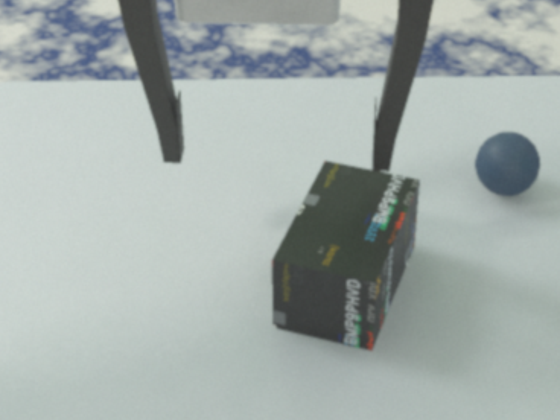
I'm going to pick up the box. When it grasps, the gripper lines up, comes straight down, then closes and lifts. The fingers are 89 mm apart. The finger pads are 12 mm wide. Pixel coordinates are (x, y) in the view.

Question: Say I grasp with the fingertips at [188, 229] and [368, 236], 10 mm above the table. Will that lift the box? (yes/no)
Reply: no
